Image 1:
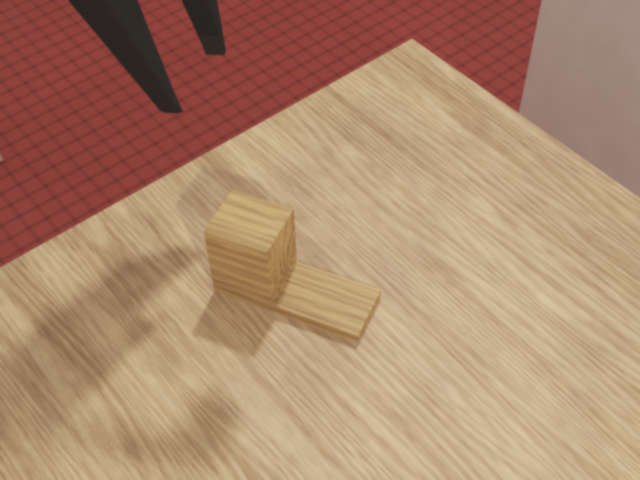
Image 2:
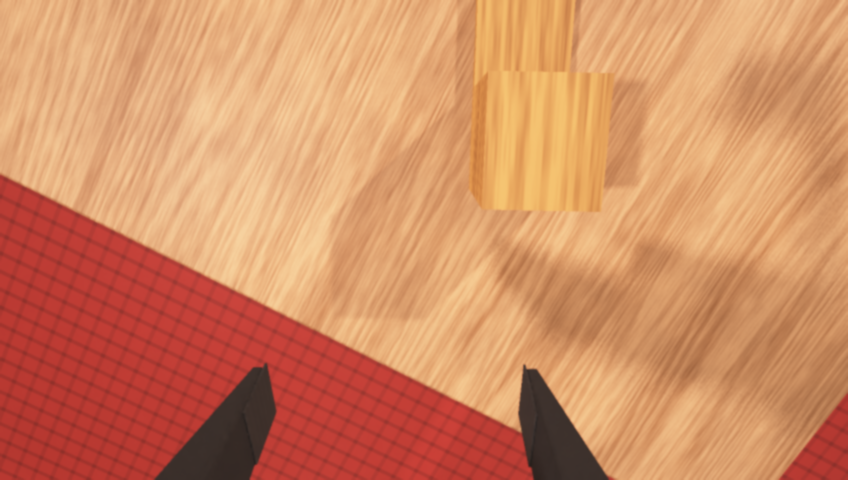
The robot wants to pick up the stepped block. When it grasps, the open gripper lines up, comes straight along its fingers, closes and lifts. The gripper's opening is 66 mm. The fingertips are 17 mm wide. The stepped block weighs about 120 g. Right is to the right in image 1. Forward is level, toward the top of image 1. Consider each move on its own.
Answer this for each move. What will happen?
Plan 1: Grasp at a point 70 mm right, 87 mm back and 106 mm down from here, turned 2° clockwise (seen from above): It's held firmly, and lifts cleanly.
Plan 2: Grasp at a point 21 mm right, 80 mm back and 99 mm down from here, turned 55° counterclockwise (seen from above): It slips out as the fingers close.
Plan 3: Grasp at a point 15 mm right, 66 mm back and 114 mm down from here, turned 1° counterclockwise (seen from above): It's held firmly, and lifts cleanly.
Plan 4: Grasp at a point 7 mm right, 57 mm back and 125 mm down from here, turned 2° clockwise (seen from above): A finger catches its edge, and pushes it aside.
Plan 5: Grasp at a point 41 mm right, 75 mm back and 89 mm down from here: It's held firmly, and lifts cleanly.
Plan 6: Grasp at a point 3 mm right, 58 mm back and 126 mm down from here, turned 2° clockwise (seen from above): The fingers miss it, and close on air.
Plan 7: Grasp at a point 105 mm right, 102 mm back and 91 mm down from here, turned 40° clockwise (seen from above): The fingers miss it, and close on air.
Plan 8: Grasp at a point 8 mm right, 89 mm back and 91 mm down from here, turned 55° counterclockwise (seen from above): A finger catches its edge, and pushes it aside.
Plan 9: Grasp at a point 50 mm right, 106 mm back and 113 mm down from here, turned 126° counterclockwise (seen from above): It slips out as the fingers close.
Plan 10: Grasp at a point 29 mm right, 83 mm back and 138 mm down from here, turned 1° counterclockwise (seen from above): A finger hits the stepped block on the way in.
